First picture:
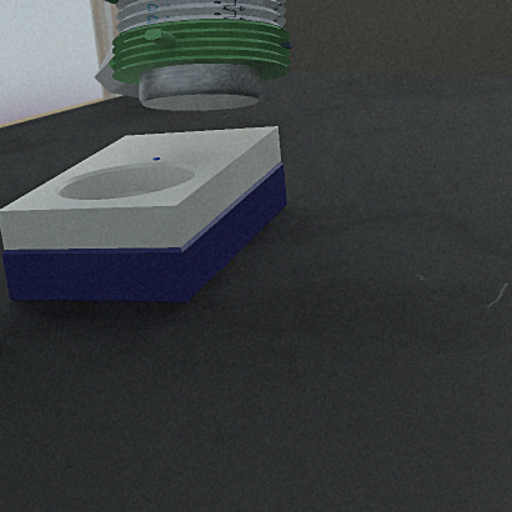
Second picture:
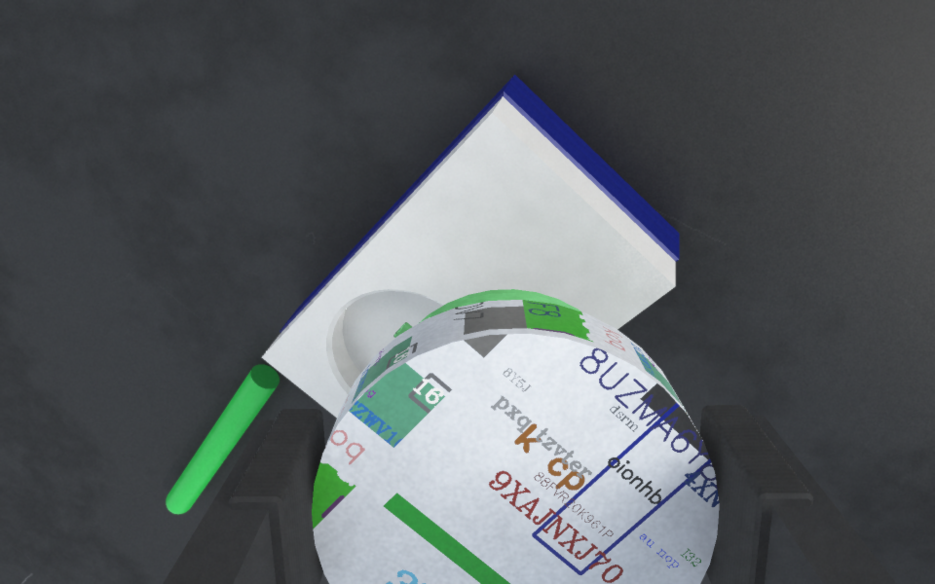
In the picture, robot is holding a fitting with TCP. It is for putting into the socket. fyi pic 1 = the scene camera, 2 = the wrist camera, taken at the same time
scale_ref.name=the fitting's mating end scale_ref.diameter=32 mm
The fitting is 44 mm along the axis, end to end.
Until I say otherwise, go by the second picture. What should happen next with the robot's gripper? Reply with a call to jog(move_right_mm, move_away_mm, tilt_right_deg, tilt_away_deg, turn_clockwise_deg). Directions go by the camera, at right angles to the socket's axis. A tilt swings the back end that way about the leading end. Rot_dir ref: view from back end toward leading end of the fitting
jog(-21.3, 14.7, -7, 17, 0)
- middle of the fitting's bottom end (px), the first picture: (200, 102)
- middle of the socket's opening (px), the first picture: (125, 180)
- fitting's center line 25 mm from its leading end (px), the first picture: (200, 6)
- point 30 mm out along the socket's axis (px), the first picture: (110, 62)
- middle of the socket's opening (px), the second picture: (405, 362)
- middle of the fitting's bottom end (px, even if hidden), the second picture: (505, 392)
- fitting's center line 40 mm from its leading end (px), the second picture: (513, 506)
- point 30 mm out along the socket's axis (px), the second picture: (358, 454)
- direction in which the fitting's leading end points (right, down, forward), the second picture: [0.02, -0.29, 0.96]
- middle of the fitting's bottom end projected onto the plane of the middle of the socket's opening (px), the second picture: (517, 350)
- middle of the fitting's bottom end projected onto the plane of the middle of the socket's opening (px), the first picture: (206, 156)
